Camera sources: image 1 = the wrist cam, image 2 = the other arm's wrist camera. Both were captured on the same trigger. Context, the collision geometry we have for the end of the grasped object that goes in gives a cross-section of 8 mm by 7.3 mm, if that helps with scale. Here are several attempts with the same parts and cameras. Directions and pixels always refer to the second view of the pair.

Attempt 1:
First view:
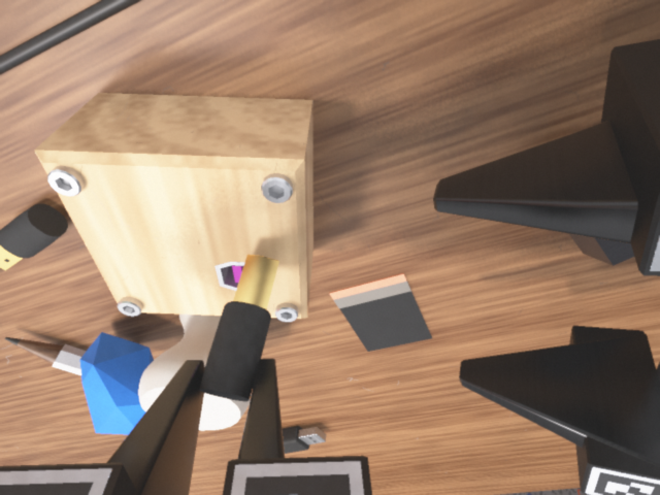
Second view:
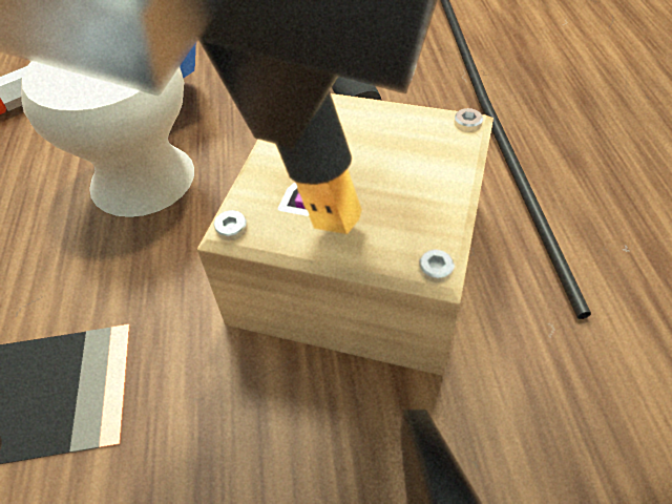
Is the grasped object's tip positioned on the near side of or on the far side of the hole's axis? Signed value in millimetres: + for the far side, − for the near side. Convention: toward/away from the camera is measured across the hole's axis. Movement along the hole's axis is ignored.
-10.1

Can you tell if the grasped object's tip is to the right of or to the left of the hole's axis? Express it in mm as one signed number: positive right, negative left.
+5.6

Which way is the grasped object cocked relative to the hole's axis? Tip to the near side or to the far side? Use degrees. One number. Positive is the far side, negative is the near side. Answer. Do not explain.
-14

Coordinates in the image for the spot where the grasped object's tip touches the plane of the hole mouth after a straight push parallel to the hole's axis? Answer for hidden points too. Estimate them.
(341, 231)

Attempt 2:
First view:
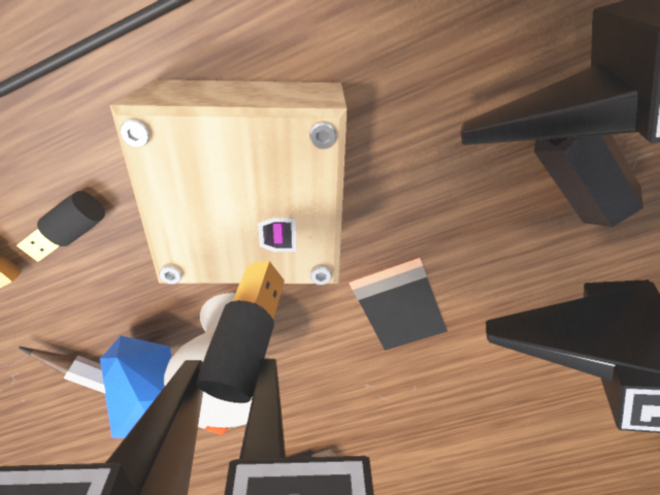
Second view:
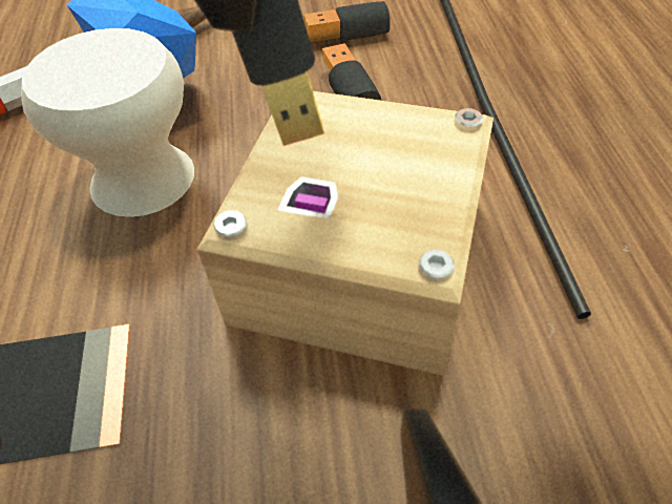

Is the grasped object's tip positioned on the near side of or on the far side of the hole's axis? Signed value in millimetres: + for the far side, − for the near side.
+1.9

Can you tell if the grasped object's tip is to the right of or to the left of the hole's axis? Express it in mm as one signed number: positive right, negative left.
0.0

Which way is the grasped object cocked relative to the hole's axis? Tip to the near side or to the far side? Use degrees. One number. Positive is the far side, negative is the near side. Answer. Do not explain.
-17

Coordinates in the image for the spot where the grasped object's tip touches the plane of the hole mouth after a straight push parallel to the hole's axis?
(310, 190)

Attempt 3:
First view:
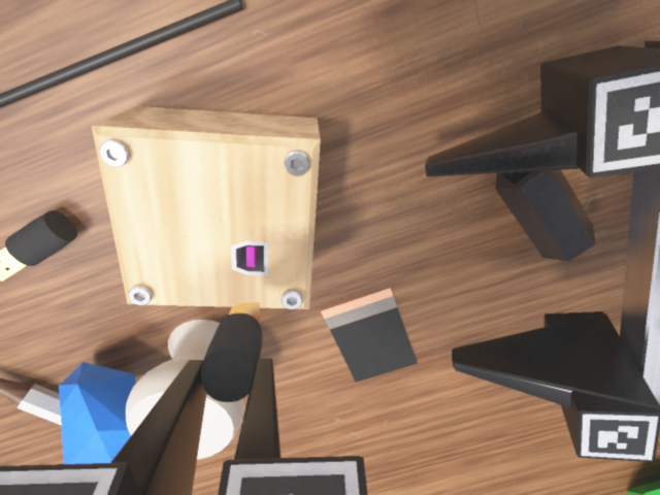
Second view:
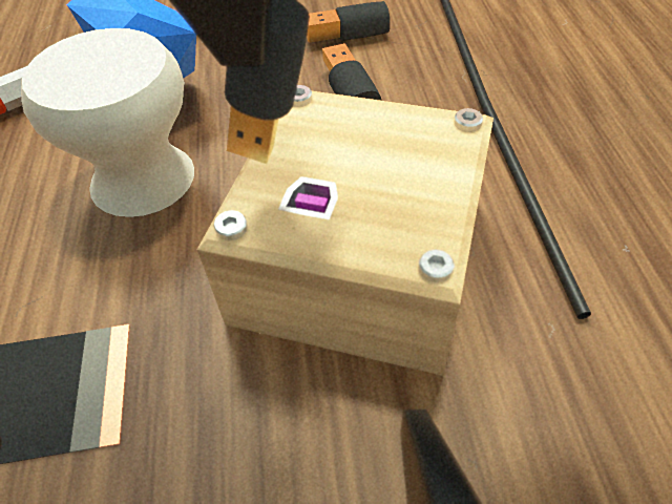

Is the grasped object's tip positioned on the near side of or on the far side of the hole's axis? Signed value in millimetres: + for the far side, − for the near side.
+4.5

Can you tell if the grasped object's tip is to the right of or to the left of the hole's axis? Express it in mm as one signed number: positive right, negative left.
-10.0

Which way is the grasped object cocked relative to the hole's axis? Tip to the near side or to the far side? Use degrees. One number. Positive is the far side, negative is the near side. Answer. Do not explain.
+7

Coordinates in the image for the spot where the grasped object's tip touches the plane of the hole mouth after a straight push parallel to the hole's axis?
(261, 189)

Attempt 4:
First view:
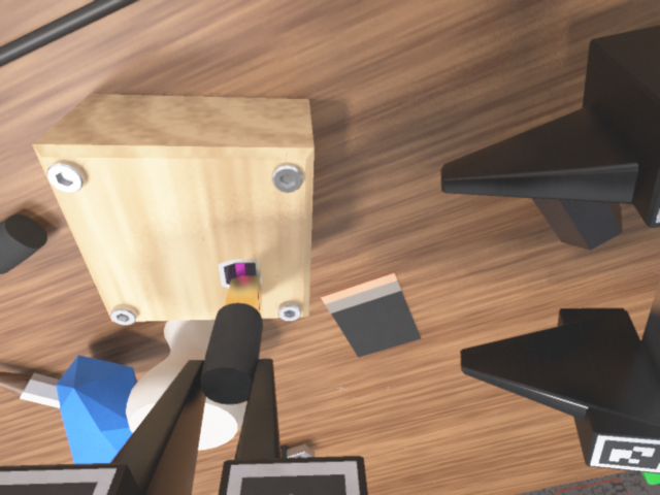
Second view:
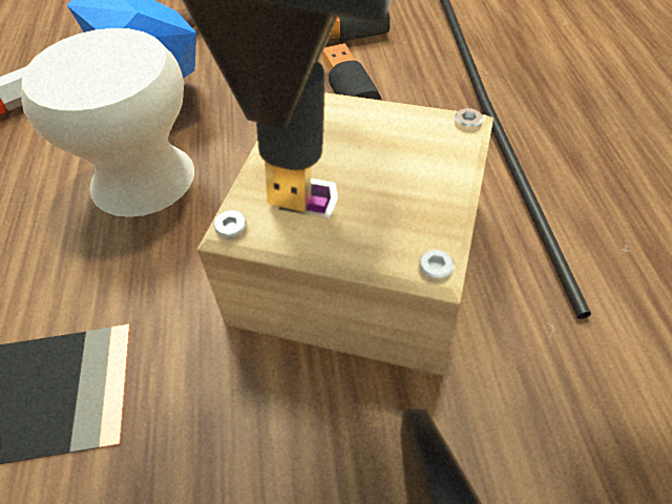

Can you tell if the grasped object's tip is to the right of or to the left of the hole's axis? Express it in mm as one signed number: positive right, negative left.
-4.0

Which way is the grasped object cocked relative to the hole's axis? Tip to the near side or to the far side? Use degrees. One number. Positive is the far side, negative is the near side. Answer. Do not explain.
0

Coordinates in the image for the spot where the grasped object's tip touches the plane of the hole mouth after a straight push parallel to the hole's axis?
(291, 198)

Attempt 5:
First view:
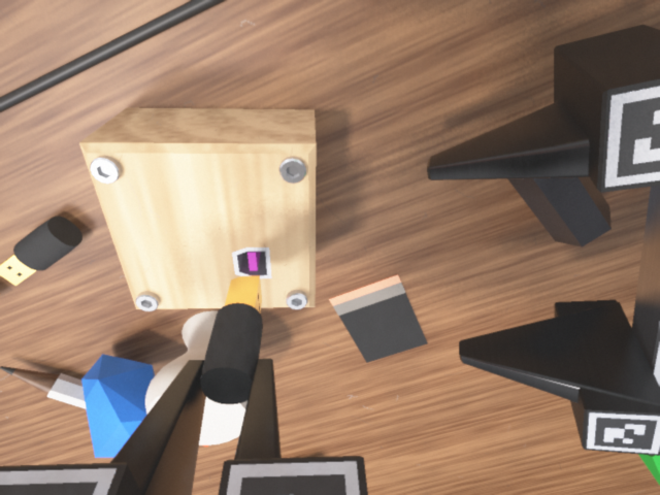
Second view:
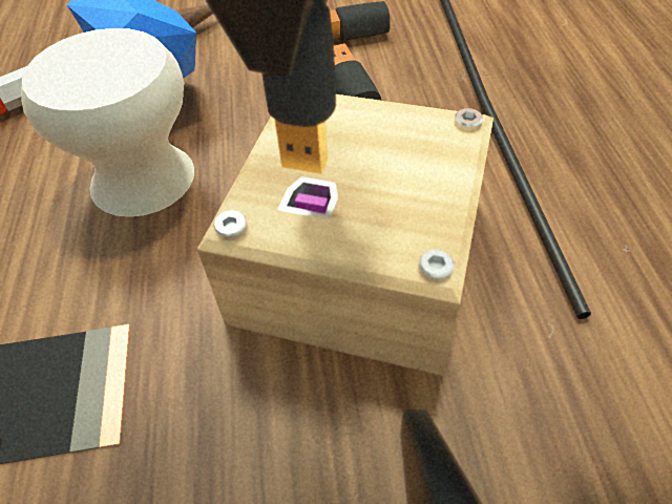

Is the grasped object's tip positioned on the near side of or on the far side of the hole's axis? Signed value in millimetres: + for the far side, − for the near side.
+0.1

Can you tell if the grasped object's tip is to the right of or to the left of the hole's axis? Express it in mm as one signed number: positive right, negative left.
+0.1

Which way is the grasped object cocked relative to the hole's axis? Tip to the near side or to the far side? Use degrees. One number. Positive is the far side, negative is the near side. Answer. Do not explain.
0

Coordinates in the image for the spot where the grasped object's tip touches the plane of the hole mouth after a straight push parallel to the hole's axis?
(311, 196)
